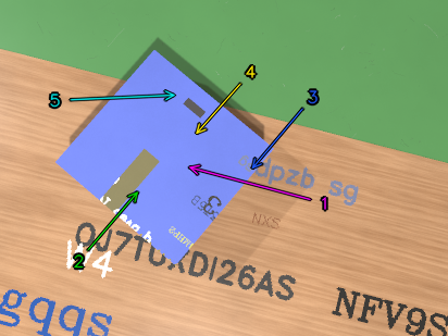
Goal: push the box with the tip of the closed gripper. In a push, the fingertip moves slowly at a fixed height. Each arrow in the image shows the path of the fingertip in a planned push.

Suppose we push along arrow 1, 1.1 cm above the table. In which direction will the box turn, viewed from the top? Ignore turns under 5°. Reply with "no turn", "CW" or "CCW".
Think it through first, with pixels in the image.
The push goes from (310, 199) to (190, 167).
In the image, it goes mostly left.
The center of mass is at (165, 159).
The push's line passes through the center of mass.
Pushing left, through the center of mass, slides it with almost no turn.
Answer: no turn
